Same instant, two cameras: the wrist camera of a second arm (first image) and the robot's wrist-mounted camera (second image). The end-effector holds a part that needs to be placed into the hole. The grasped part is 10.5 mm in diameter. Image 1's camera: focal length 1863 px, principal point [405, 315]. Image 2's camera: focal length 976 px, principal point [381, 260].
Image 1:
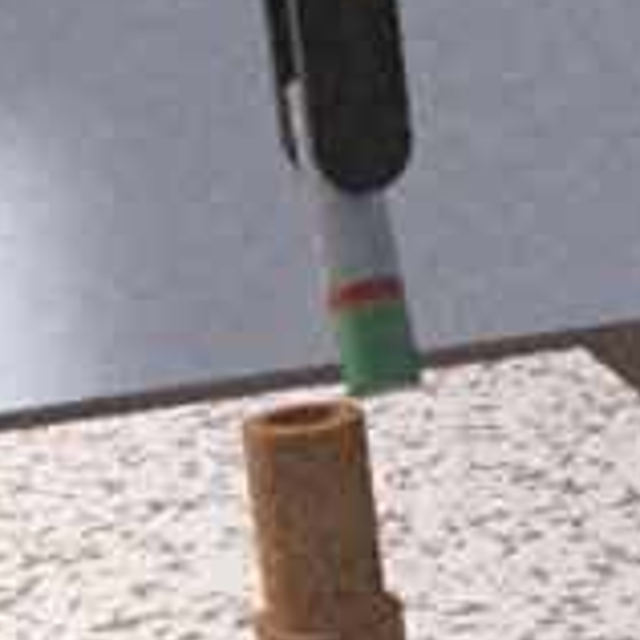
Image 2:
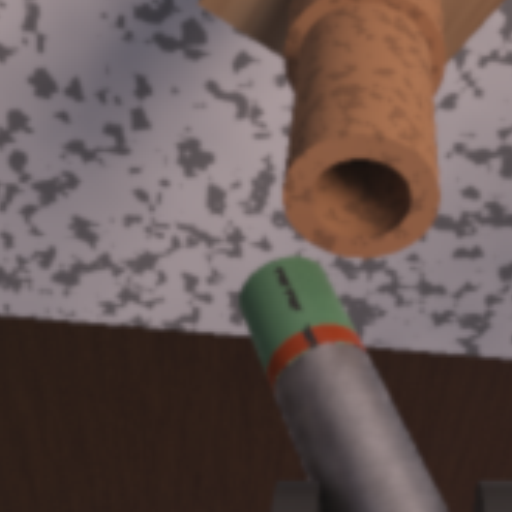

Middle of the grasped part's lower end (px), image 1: [386, 391]
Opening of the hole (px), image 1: [302, 416]
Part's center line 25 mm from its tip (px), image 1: [349, 213]
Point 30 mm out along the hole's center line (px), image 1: [274, 202]
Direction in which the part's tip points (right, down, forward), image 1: [0.20, 0.97, -0.16]
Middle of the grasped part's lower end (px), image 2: [282, 290]
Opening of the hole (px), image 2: [361, 199]
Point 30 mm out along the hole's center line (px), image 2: [355, 415]
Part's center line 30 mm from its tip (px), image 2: [378, 499]
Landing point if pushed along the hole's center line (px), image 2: [285, 268]
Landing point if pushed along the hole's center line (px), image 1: [389, 417]

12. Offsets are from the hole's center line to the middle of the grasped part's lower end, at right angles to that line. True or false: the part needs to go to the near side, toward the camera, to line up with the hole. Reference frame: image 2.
True

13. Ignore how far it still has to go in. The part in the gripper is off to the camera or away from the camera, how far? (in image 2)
Away from the camera, 11 mm.

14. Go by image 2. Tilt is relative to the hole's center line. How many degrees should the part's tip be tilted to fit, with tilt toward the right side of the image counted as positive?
21°

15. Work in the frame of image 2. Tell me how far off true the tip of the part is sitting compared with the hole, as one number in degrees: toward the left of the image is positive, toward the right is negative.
21°

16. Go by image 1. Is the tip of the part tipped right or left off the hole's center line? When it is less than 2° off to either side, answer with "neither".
Right

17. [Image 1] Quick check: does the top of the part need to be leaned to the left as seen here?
No.
